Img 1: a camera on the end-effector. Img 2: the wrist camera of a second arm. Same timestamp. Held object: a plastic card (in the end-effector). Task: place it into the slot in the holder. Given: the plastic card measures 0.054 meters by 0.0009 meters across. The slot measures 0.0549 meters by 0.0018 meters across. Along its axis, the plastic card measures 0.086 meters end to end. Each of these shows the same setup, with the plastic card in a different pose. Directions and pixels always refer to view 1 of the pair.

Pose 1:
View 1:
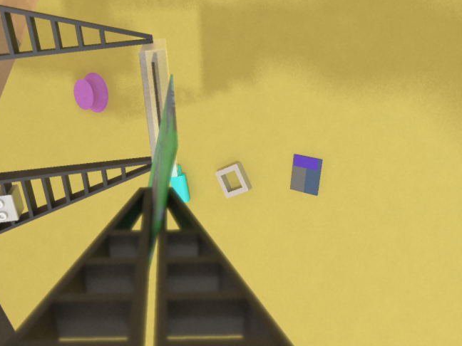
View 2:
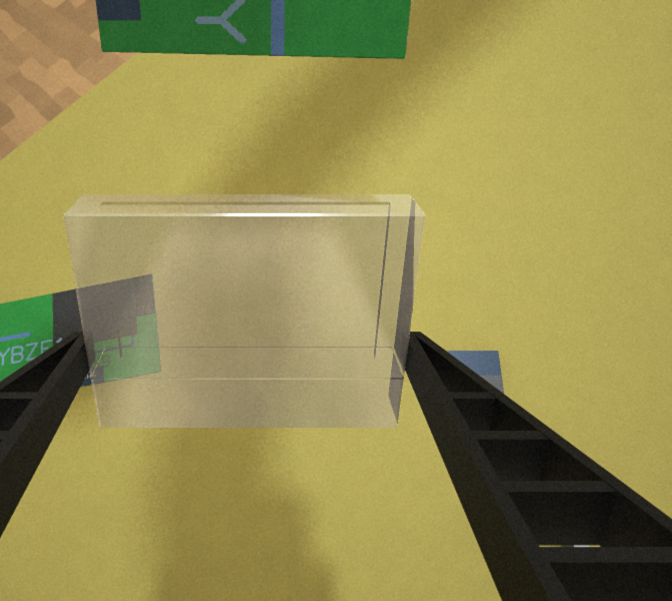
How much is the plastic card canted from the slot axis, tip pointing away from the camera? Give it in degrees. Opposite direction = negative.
0
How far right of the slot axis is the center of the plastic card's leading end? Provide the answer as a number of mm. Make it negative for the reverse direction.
0
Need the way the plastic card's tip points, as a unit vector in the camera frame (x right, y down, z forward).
[-0.01, -0.40, 0.92]

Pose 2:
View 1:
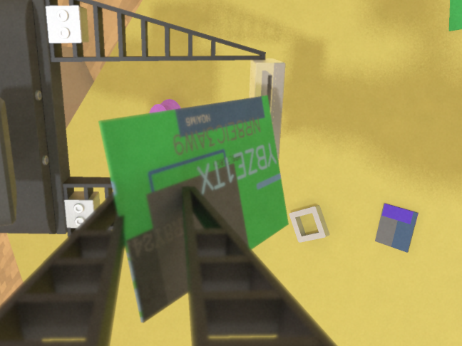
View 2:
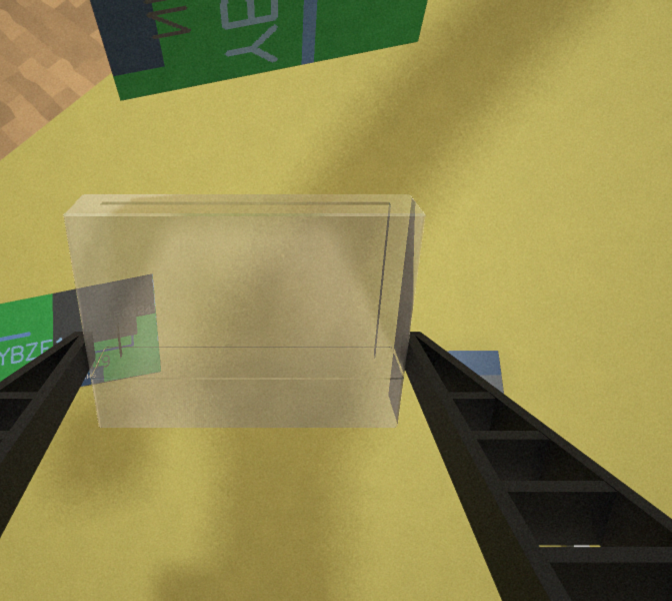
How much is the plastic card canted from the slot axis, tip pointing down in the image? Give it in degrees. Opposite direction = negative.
1
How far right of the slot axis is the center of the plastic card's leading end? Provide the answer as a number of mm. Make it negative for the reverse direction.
3
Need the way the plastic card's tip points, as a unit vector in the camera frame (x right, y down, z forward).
[0.65, -0.21, 0.73]
